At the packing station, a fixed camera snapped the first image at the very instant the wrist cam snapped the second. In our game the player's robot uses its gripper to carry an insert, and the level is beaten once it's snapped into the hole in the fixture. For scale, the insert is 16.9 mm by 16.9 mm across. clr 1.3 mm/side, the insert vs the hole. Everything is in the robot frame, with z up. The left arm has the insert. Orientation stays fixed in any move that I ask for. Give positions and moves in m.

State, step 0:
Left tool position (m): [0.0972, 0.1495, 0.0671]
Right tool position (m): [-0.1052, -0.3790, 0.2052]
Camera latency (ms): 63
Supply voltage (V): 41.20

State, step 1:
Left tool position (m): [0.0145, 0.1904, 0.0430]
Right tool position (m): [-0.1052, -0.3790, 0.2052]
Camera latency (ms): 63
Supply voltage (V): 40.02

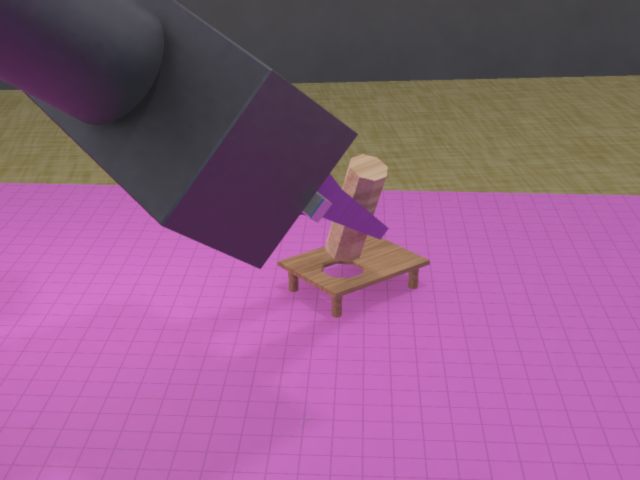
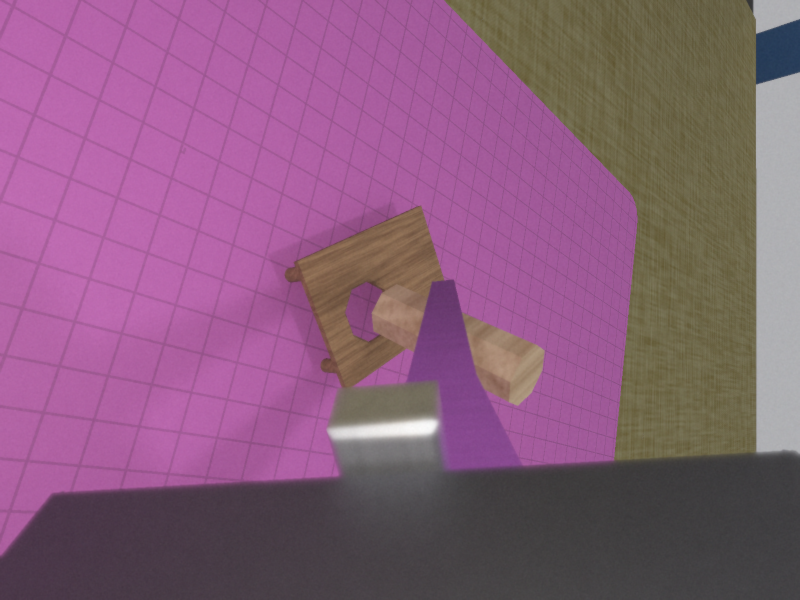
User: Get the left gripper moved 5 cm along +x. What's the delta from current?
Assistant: [0.0500, 0.0000, 0.0000]
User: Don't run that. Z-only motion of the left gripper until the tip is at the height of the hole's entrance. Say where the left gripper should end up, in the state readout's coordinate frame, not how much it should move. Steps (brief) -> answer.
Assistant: Now at [0.0145, 0.1904, 0.0430]
Move by [0.0000, 0.0000, -0.0102]
x: 0.0145 + 0.0000 = 0.0145
y: 0.1904 + 0.0000 = 0.1904
z: 0.0430 - 0.0102 = 0.0328
=> [0.0145, 0.1904, 0.0328]
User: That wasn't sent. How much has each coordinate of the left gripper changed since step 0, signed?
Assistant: [-0.0827, 0.0409, -0.0241]
